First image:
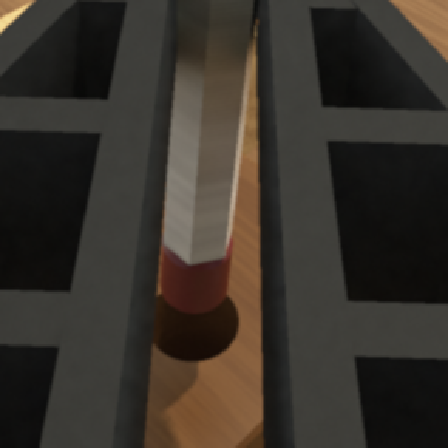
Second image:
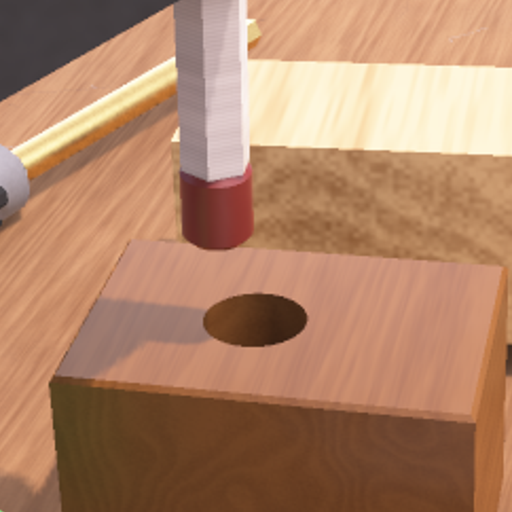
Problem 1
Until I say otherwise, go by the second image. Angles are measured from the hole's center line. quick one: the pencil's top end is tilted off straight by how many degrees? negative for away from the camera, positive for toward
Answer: +2°
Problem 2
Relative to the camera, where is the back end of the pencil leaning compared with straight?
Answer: Toward the camera
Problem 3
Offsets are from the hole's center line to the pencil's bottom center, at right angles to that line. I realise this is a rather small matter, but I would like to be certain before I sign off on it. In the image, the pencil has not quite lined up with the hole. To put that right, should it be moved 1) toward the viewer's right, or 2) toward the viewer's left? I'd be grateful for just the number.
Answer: 1
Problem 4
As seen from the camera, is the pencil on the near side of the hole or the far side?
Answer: near
